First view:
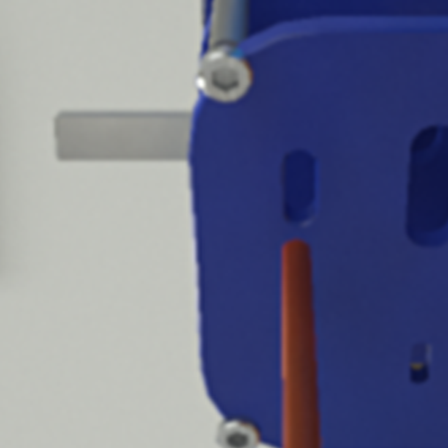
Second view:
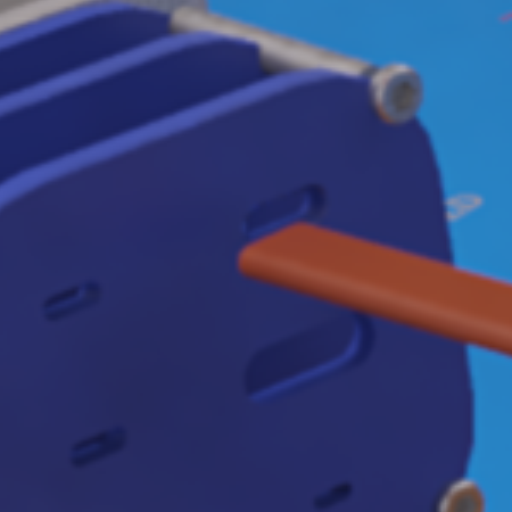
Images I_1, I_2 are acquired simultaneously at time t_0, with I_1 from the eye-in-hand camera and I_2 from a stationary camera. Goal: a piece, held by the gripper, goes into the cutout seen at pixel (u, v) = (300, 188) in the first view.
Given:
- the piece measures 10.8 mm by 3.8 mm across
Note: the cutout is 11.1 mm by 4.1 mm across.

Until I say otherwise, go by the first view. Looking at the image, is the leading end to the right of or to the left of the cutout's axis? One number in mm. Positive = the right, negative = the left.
-0.7

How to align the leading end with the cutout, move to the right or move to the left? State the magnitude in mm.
0.7 mm right
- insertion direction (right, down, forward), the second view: [-0.65, -0.23, 0.73]
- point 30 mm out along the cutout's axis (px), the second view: (445, 272)
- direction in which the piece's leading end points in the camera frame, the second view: [-0.71, -0.21, 0.67]
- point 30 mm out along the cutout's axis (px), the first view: (302, 322)
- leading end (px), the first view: (296, 275)

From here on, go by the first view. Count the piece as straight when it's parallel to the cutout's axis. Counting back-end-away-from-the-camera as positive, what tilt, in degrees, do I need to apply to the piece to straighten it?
5.3 degrees

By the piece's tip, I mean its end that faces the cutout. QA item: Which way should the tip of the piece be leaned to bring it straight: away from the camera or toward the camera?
The tip should be leaned 5.3° toward the camera.

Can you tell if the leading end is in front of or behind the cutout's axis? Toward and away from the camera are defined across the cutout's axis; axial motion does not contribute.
behind

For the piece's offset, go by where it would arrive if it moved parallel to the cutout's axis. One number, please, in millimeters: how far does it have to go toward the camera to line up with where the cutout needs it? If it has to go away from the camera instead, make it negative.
+8.0 mm
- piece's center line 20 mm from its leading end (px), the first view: (299, 358)

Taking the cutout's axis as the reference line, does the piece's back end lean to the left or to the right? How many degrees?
0.6° right
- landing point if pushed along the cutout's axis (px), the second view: (229, 233)
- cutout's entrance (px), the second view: (287, 214)
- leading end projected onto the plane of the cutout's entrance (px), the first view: (296, 239)
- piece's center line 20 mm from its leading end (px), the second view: (394, 285)
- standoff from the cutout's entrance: 8.9 mm
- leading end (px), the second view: (275, 250)

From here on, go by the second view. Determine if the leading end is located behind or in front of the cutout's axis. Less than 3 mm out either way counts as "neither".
in front
